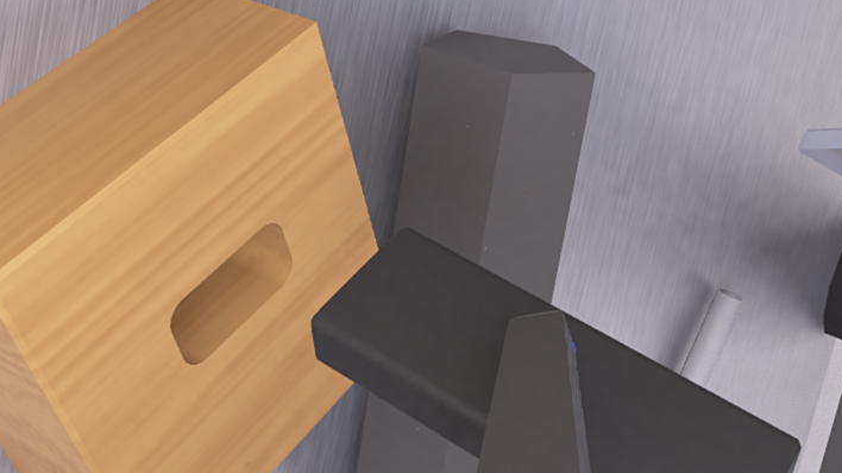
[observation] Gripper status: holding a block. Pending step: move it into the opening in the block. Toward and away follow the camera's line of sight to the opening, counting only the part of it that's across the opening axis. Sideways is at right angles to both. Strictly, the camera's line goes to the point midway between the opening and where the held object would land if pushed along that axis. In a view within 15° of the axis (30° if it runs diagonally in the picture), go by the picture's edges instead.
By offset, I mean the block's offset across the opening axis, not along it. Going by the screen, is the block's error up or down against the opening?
The error is up on the screen.

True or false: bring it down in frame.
True

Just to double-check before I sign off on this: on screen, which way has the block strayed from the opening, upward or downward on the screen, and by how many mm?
Upward, 8.2 mm

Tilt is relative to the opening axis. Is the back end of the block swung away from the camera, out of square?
Yes

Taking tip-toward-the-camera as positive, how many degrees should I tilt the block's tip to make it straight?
-8 degrees

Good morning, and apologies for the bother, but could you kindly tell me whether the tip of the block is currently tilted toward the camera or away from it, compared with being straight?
Toward

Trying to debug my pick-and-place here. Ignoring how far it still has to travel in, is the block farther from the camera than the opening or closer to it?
Closer

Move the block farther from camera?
Yes

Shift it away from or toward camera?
Away

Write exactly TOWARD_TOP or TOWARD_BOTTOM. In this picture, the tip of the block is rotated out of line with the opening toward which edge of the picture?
TOWARD_TOP

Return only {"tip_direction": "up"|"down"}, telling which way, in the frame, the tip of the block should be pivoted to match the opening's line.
{"tip_direction": "down"}

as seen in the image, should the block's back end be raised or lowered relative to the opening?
it should be raised.
